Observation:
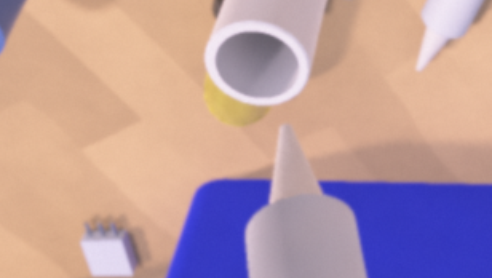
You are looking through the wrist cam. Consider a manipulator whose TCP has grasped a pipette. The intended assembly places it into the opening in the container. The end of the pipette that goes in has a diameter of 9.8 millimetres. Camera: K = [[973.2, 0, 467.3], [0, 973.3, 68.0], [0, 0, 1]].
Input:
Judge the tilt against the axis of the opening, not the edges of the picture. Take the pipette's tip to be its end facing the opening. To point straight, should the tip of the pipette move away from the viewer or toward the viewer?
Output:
away
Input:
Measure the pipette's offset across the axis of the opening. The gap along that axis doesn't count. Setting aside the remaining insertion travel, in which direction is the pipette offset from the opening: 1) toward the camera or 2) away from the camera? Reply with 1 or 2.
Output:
1
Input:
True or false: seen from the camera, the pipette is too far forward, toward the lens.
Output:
True
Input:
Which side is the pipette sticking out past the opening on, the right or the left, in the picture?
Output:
right
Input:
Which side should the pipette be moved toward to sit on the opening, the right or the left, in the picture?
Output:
left
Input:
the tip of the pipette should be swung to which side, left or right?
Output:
right
